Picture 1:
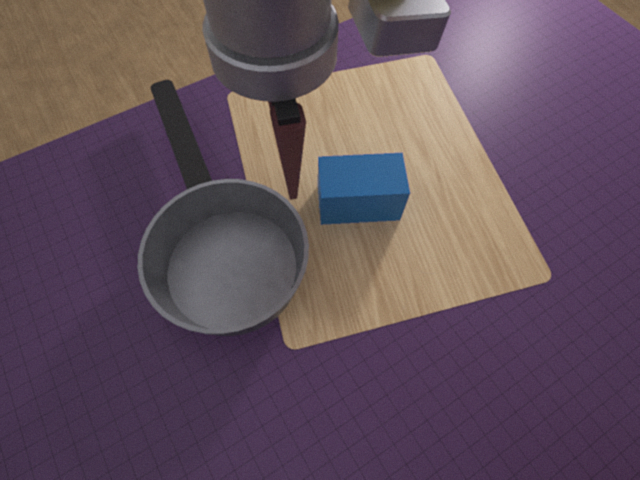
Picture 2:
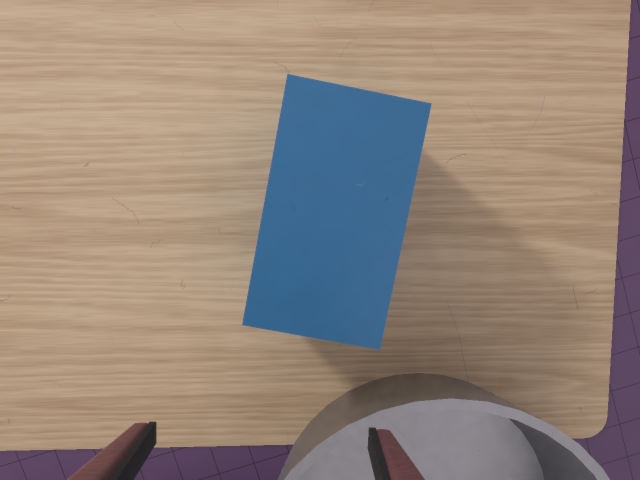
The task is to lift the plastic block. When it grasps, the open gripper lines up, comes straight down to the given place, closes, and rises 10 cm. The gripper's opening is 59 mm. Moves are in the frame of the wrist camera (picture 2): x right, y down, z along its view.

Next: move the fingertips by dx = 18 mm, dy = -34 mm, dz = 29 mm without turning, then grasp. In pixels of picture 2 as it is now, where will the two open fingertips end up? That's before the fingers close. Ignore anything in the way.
(240, 295) and (410, 301)

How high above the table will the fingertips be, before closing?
22 mm

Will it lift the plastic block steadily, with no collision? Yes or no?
Yes

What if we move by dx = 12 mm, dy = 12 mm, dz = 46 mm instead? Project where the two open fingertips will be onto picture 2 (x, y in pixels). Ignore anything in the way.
(231, 411) and (385, 416)

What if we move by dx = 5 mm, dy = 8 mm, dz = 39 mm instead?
(210, 408) and (369, 412)

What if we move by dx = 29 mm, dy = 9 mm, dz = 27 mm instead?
(271, 422) and (443, 427)

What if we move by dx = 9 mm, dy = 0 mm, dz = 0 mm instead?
(188, 431) and (398, 437)

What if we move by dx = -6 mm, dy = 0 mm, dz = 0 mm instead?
(136, 431) and (347, 437)

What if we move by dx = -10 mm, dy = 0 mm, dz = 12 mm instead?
(139, 414) and (331, 420)

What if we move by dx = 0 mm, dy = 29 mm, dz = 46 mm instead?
(201, 455) and (354, 459)
